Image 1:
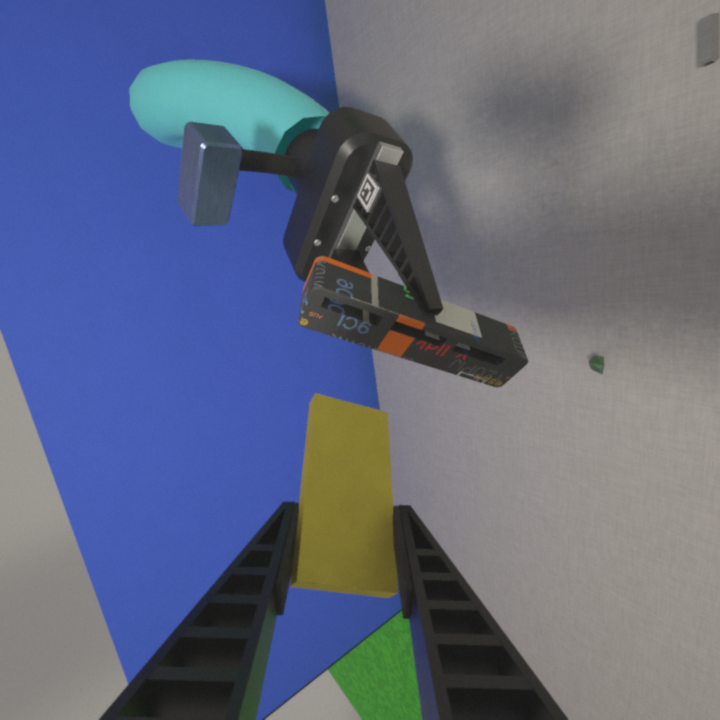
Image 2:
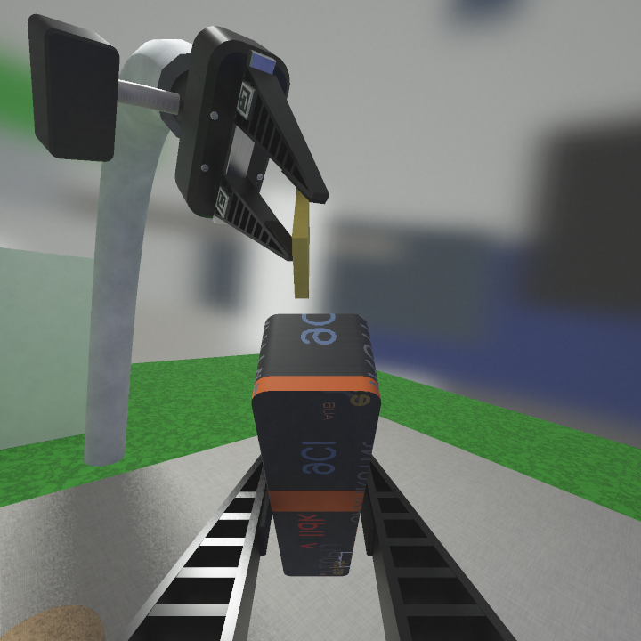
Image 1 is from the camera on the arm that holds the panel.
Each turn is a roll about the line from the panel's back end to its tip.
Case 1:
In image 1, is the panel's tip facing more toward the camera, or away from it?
Away
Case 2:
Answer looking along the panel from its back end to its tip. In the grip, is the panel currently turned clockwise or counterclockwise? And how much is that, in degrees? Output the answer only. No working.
Clockwise, 21°
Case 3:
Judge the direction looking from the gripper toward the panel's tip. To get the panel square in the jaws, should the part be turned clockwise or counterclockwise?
Counterclockwise
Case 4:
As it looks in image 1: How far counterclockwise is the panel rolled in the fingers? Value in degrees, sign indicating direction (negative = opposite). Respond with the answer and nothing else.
-21
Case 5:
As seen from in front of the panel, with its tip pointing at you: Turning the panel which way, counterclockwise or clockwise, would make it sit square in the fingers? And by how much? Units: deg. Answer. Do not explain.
Clockwise, 21°
